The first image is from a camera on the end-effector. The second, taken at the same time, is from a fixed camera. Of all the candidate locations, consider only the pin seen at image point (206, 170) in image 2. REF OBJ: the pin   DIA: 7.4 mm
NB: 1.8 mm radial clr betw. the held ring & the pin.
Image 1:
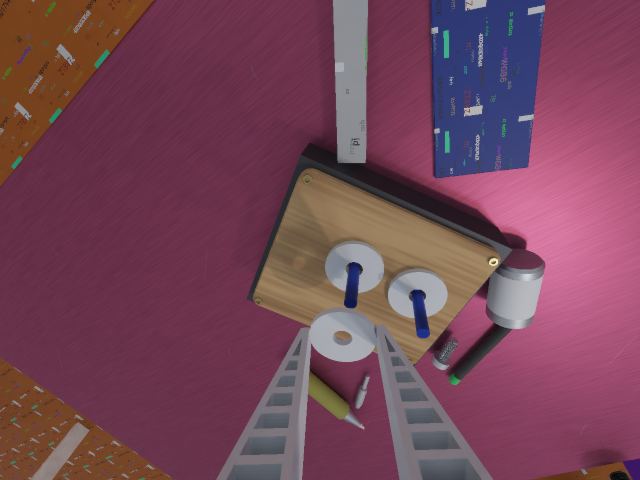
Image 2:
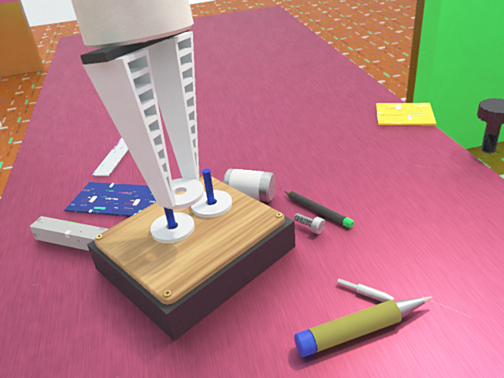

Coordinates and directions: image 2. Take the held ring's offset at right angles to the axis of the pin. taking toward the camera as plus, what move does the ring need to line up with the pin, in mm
-38 mm
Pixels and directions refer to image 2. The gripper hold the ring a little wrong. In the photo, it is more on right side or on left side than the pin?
Left side
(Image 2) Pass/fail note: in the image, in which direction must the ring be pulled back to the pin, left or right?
Right
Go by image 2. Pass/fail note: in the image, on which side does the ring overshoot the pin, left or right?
Left
